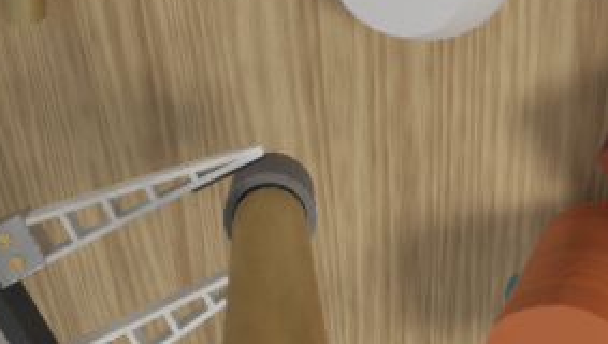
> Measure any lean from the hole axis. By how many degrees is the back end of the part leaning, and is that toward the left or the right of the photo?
2°, toward the right.
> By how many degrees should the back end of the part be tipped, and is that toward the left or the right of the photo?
2°, toward the left.
